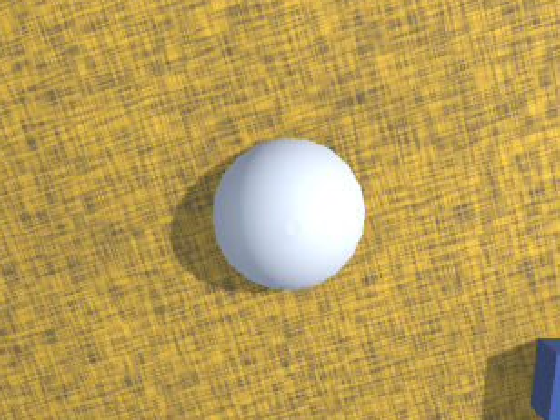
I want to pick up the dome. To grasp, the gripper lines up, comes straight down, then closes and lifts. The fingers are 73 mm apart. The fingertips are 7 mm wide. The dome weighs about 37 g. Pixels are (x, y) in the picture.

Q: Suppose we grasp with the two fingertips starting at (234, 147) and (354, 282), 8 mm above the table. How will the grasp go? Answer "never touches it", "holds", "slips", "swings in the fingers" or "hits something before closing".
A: holds
